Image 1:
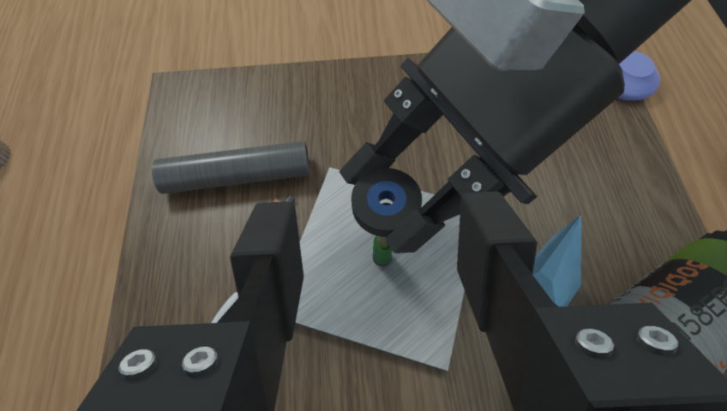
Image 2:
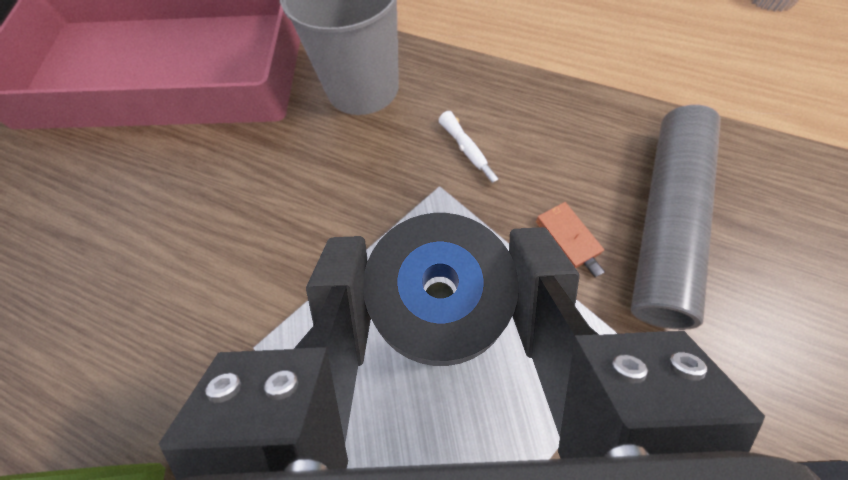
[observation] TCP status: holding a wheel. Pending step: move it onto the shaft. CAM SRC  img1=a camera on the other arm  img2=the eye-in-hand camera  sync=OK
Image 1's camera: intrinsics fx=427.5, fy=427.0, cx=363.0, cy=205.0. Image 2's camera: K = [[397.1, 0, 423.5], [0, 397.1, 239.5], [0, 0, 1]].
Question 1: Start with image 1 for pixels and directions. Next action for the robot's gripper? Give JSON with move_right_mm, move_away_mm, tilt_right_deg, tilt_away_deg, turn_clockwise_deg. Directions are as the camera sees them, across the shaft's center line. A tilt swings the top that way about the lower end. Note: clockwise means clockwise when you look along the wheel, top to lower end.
{"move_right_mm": 0.1, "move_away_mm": -0.1, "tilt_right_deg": 0, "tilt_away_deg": -1, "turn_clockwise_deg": 0}
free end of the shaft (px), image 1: (386, 208)
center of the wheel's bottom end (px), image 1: (386, 206)
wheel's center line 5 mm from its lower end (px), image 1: (386, 202)
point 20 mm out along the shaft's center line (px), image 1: (387, 191)
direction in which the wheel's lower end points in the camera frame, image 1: [0.02, 0.46, 0.89]
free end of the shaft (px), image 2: (439, 295)
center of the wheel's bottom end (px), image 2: (439, 292)
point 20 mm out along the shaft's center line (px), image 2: (438, 269)
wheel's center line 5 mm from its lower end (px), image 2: (440, 286)
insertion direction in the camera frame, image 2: [0.04, 0.42, 0.90]
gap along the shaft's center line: 3 mm
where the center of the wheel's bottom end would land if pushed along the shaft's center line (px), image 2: (439, 295)
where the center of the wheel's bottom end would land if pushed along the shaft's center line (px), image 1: (385, 208)
